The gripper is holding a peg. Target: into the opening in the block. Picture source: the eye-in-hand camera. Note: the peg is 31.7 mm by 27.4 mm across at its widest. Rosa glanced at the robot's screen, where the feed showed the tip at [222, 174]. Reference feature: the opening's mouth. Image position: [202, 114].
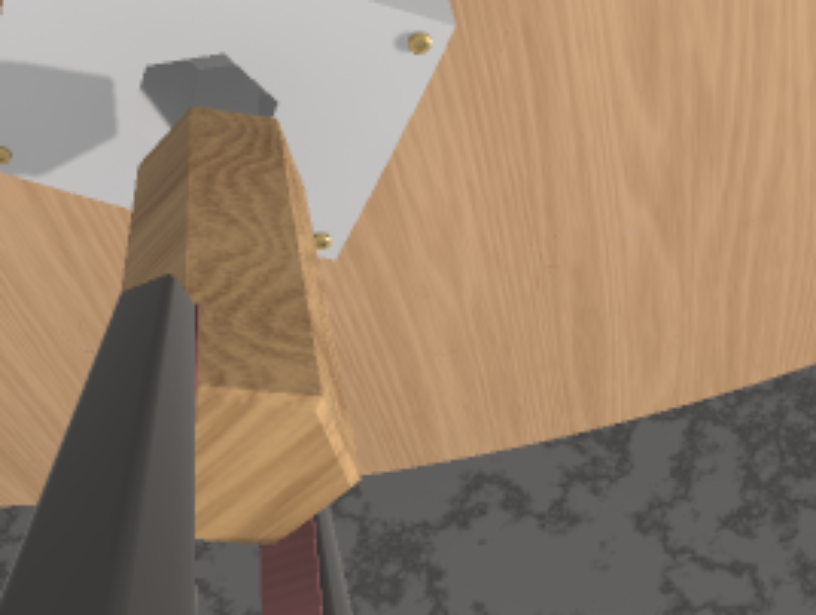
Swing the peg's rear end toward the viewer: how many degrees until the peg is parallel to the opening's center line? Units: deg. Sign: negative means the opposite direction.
-13
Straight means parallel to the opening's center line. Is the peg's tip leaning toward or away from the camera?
It's leaning away from the camera.
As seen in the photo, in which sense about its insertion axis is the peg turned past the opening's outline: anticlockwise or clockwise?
clockwise
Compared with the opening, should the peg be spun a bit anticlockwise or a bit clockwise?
anticlockwise
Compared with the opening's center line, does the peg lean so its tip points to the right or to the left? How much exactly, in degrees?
left, 4°
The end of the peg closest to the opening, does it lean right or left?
It leans left.
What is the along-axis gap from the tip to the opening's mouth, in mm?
18 mm
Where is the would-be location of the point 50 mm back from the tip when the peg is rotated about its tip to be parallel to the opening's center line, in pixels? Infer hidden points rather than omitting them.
[197, 390]
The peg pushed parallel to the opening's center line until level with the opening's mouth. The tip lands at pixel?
[228, 115]
